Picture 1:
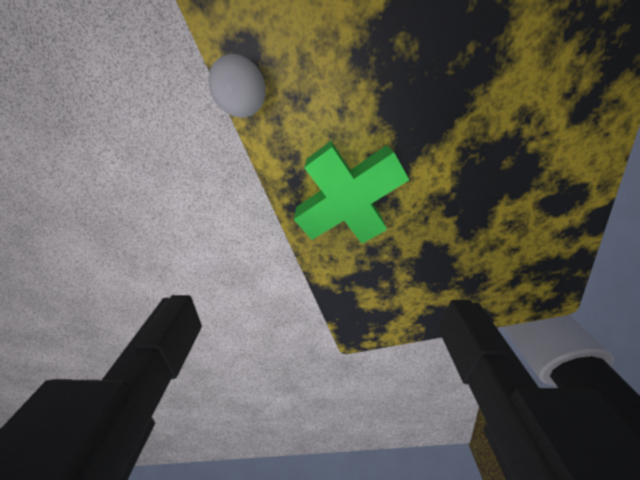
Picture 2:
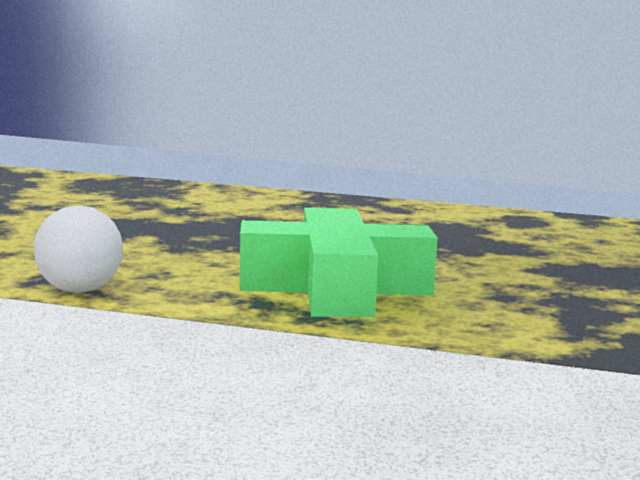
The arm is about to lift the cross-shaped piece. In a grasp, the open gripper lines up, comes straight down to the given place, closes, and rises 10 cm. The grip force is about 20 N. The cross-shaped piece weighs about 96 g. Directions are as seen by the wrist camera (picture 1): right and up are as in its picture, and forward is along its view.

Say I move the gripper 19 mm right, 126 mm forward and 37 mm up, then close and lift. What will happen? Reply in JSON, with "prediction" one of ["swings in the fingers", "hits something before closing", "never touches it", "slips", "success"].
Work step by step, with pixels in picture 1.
Open fingertips: (283, 234) and (397, 235)
Their height above the table: 15 mm
Way in: clear.
The fingers overlap it by 11 mm from their tips.
They meet a corner or a slope.
That's too steep for friction to hold.
Answer: {"prediction": "slips"}
